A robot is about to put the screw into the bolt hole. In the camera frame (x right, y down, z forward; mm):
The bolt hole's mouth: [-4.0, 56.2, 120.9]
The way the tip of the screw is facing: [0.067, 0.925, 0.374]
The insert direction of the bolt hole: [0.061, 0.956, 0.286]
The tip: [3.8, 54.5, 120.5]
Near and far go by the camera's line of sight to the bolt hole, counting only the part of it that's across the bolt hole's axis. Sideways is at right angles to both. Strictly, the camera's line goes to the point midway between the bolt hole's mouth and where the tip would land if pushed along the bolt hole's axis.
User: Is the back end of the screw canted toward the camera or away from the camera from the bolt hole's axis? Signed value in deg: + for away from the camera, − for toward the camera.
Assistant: -5

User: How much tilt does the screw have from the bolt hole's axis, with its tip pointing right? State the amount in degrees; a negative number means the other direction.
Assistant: 1

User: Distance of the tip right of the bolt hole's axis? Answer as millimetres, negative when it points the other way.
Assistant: 7.9
